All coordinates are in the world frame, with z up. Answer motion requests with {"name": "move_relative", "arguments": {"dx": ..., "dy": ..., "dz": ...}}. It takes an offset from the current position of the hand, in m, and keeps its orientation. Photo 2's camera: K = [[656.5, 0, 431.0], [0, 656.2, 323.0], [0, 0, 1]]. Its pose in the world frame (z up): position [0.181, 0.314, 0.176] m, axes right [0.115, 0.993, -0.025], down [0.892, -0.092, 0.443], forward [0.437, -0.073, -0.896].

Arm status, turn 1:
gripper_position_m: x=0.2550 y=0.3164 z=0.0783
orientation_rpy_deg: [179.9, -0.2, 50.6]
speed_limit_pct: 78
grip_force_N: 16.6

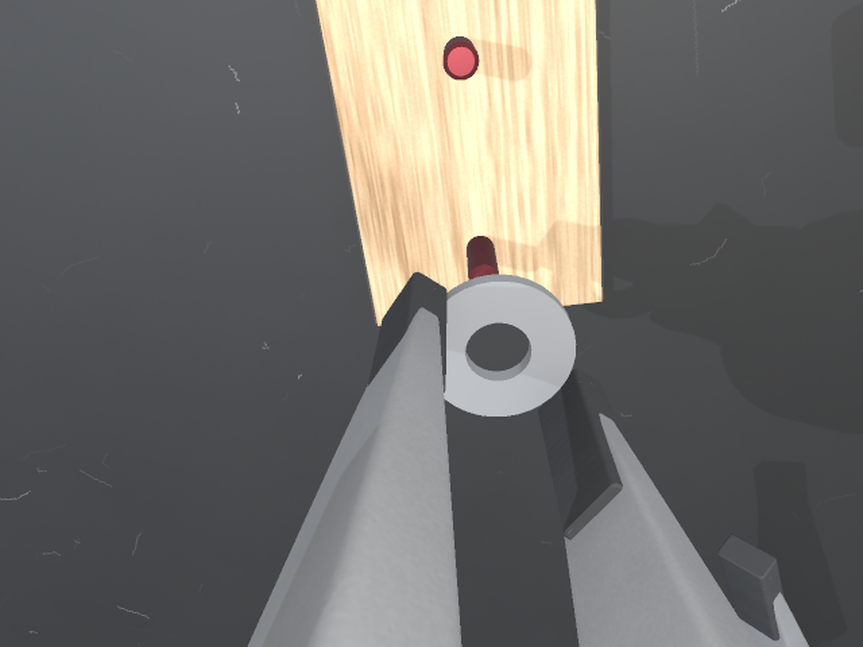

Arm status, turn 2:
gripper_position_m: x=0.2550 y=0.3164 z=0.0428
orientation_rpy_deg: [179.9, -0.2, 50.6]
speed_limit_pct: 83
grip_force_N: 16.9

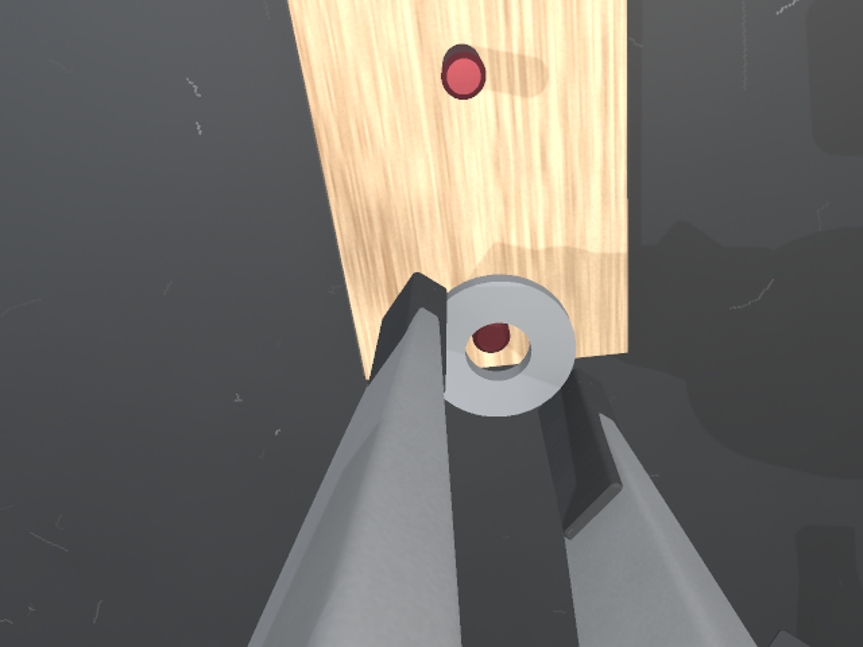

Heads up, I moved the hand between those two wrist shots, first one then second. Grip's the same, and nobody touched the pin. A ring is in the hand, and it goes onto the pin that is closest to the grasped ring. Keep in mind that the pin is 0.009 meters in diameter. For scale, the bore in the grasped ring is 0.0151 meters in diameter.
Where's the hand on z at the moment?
0.0428 m

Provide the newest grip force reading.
16.9 N
